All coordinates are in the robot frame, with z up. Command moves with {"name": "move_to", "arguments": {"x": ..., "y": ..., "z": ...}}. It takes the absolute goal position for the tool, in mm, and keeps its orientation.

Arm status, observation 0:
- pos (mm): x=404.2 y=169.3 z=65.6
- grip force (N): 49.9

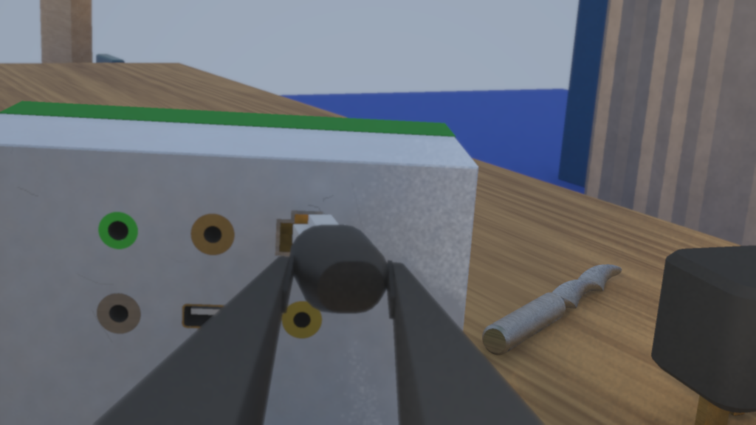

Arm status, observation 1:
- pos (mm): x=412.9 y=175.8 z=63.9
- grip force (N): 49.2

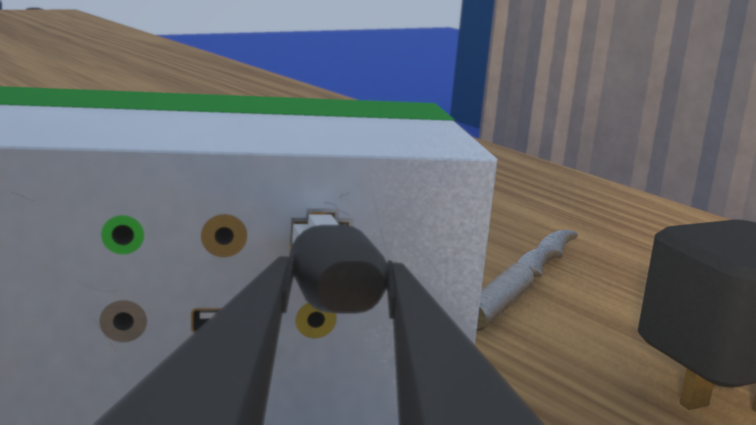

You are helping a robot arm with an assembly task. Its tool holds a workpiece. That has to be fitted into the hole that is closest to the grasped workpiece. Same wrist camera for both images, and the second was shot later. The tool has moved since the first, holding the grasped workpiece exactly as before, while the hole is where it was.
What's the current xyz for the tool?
x=412.9 y=175.8 z=63.9
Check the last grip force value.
49.2 N
